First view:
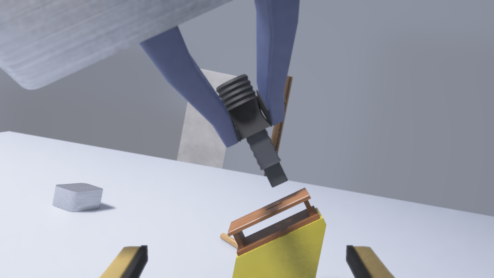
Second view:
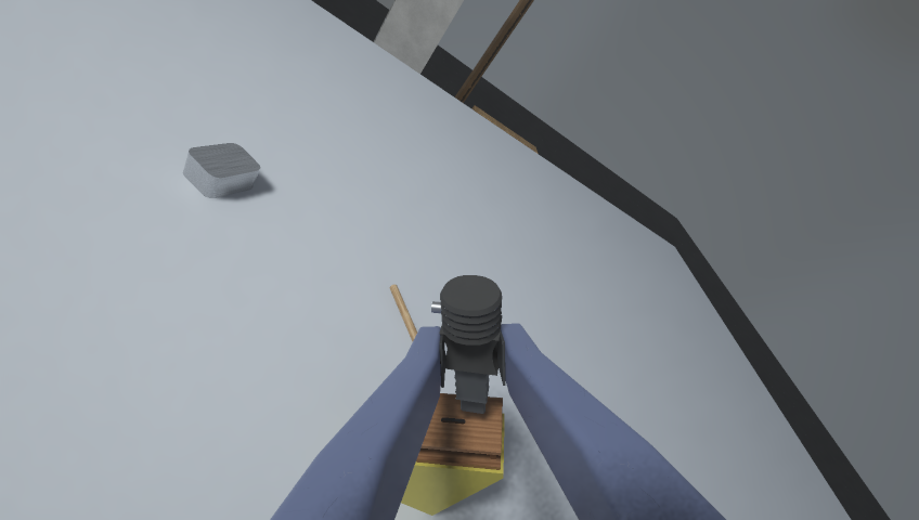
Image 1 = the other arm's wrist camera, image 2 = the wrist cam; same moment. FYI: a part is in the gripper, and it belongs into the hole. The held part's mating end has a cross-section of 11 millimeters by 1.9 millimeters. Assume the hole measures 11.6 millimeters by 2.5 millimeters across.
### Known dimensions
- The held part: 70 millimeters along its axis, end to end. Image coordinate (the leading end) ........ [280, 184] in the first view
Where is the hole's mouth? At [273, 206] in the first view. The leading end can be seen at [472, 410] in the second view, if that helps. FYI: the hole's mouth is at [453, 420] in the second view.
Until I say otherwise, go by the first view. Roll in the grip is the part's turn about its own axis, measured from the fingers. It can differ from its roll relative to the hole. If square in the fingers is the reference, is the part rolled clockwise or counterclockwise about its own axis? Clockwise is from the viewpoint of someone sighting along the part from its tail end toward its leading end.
Clockwise
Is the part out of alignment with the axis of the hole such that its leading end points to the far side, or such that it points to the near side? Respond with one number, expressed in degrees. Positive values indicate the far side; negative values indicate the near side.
0.0
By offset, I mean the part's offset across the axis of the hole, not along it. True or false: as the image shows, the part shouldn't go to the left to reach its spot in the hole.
False
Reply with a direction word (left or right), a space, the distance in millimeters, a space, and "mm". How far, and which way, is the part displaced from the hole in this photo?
right 9.3 mm
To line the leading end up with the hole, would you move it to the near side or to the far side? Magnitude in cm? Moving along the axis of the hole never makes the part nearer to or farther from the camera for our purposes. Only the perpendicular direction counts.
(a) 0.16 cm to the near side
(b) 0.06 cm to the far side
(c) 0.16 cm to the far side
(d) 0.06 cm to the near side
c
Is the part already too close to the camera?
Yes
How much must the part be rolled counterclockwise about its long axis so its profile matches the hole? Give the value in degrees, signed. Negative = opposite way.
4.4
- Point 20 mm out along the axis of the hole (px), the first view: [260, 177]
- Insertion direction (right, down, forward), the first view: [0.43, 0.90, 0.02]
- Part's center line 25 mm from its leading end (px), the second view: [472, 374]
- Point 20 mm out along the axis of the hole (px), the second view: [451, 394]
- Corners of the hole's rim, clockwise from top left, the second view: [441, 417], [465, 419], [465, 424], [440, 422]
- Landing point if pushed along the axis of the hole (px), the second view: [473, 424]
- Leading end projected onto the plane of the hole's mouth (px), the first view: [287, 200]
